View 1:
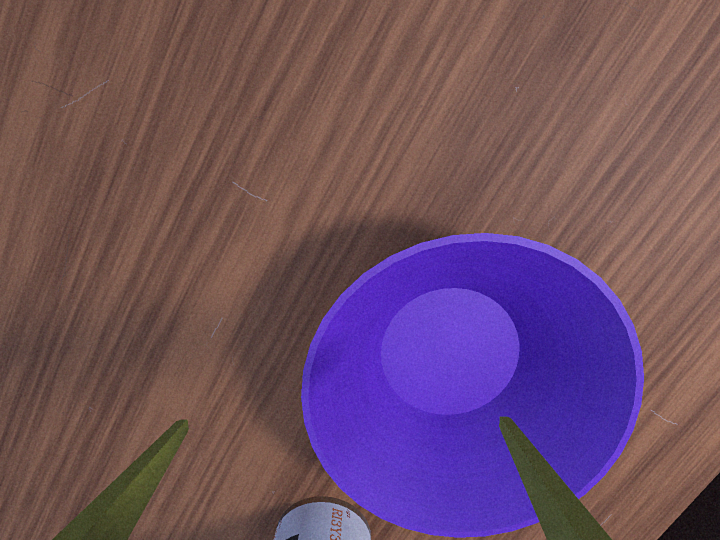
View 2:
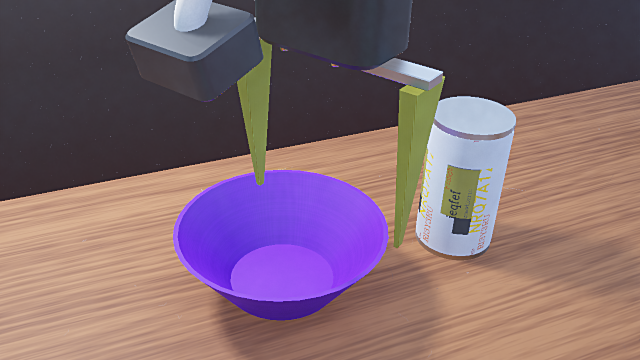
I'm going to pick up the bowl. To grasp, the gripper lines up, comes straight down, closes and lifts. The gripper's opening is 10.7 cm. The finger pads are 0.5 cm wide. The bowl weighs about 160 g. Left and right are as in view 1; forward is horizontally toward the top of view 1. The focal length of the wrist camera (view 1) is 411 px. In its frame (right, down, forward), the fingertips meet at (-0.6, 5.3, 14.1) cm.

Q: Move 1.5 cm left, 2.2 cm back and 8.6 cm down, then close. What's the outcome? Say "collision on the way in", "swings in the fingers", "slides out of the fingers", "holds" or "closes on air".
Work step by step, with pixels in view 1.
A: Open fingertips: (230, 364) and (421, 362)
Their height above the table: 2.2 cm
Way in: clear.
The fingers overlap it by 3.2 cm from their tips.
Width at the pads: 2.7 cm
Once gripped, the pads press on it about 20° from head-on.
Weight: about 160 g
Center of mass: (456, 369), 6.9 cm horizontally from the middle of where it's gripped
That's more twist than the pads can resist.
Answer: swings in the fingers
